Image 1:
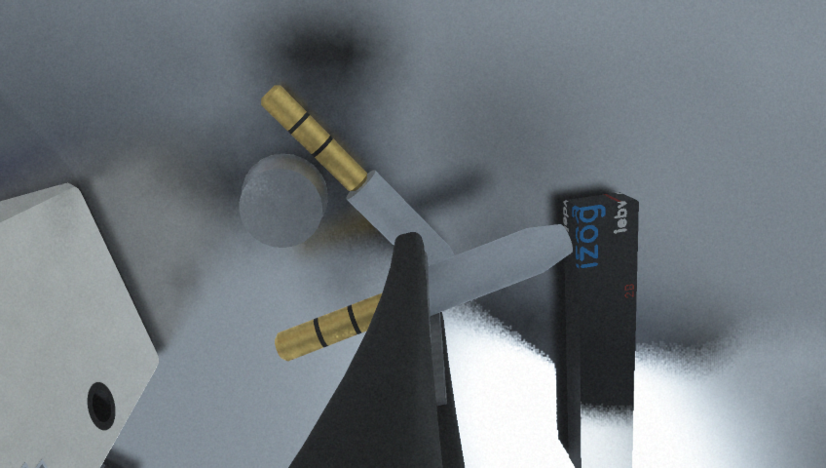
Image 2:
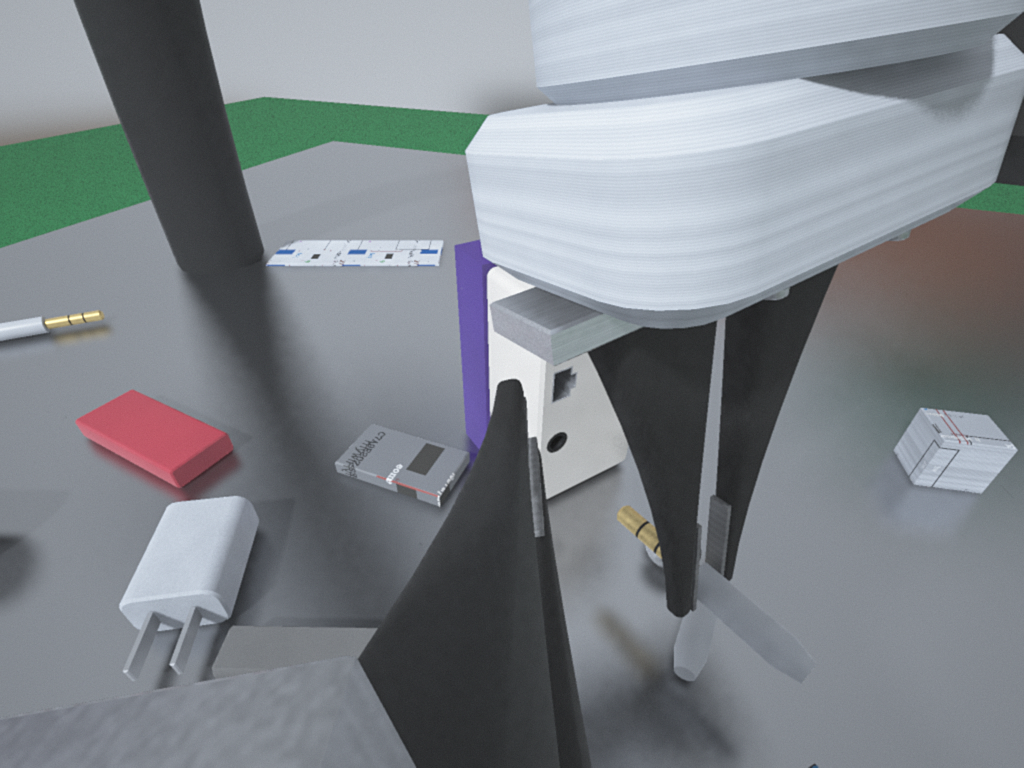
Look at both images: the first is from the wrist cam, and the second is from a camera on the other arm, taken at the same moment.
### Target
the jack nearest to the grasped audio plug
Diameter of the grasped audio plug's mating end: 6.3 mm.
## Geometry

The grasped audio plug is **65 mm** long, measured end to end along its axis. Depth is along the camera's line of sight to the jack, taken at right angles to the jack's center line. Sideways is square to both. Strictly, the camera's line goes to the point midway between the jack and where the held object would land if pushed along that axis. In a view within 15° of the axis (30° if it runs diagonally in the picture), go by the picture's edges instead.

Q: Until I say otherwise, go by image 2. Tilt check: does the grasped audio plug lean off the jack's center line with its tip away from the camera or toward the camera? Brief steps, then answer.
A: Tip at (621, 511)
50 mm back along its center line: (756, 628)
If it were straight, that would be at (747, 637)
The difference has a component of 1.5 px away from the camera
At about 0.63 px/mm, that's 1.5 / 0.63 = 2.4 mm
Its tail end leans asin(2.4 / 50) = 3° that way, so its tip points toward the camera
Answer: toward
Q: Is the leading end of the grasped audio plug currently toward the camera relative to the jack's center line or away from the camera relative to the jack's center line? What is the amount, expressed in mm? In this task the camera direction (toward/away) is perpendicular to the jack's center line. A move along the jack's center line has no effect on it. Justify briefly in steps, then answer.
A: Image 2: tip at (621, 511), jack at (557, 442)
Image 1: tip at (278, 348), jack at (101, 406)
Let g be the gap along the axis, d the offset away from image 2's camera, and s the offset downward in image 2
s ≈ 1.1 mm
In image 2 it looks 31.4 mm out along the axis: 0.83 g + 0.56 d = 31.4
In image 1 it looks -0.9 mm across the axis (down is positive): -0.87 d + 0.49 s = -0.9
Solving: g = 36.7 mm, d = 1.7 mm
Answer: away, 1.7 mm
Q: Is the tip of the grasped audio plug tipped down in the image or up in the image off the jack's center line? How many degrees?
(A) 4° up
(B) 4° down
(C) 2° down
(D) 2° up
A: B
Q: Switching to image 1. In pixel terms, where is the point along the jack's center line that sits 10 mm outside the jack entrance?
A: (150, 391)
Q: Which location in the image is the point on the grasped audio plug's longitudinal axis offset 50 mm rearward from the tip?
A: (500, 263)
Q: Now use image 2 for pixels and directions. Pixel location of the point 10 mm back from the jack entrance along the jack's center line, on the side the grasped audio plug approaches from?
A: (573, 458)
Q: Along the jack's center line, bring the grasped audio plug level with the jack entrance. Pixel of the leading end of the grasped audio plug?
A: (556, 446)
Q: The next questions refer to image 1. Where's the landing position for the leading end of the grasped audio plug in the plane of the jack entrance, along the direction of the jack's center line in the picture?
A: (105, 400)
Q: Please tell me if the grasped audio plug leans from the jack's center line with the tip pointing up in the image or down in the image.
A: down
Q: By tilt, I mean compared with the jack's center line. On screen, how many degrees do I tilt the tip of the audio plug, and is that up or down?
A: 4°, up
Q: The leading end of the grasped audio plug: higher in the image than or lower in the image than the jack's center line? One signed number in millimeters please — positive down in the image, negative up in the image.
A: -0.9
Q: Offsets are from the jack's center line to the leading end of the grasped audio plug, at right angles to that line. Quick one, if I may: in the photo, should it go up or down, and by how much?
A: Down, 0.9 mm
